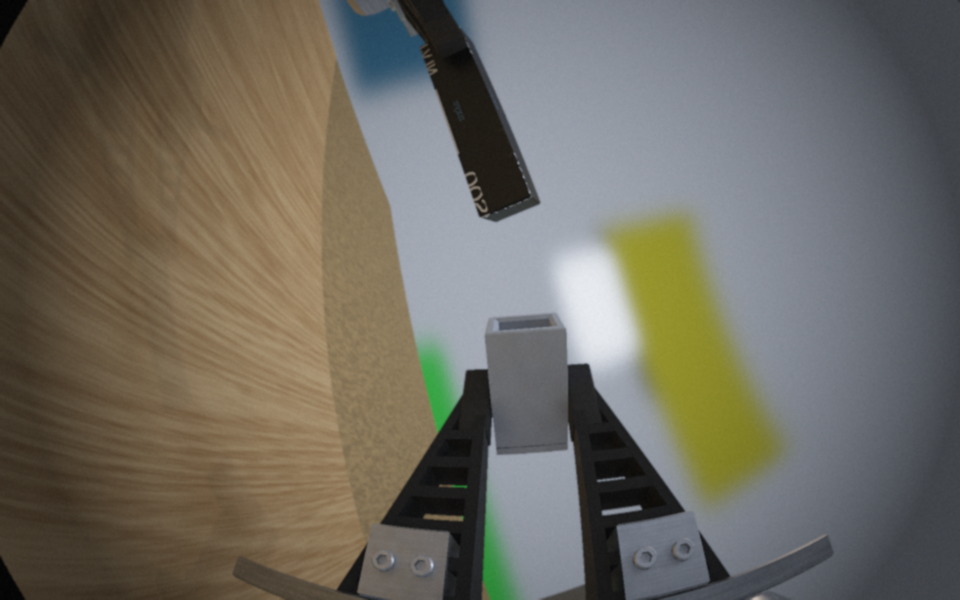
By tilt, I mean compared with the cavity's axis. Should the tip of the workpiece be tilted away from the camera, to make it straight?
Yes
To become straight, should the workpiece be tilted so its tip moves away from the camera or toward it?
It should be tilted so its tip moves away from the camera.
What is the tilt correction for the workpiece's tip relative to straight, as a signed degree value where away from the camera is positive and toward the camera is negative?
+10.4°
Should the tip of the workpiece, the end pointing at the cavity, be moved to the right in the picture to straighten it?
No
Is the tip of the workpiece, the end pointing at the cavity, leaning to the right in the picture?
Yes
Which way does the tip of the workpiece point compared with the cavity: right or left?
Right
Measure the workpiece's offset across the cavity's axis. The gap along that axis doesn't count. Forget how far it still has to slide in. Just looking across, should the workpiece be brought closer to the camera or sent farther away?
farther away
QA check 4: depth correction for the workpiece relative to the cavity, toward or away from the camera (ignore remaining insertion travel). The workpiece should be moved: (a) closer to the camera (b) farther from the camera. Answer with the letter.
b
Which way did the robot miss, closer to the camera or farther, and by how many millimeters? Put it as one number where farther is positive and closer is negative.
-3 mm
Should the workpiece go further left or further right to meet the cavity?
right
